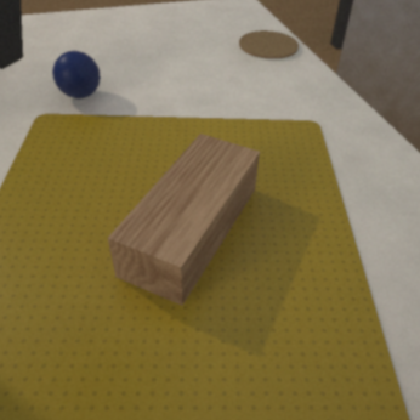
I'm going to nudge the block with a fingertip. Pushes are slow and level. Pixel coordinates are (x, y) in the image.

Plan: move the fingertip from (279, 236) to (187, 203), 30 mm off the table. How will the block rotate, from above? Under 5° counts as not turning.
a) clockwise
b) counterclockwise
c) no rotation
c
